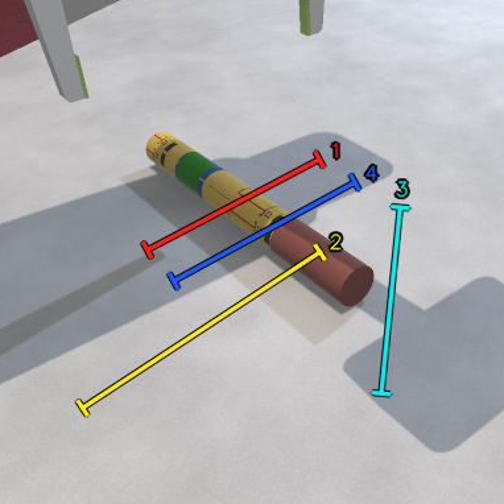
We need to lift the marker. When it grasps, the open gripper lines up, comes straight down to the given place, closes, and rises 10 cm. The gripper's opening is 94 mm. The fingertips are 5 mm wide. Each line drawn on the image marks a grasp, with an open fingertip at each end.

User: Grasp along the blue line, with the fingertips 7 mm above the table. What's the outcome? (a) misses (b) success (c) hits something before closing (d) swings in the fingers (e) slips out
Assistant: b
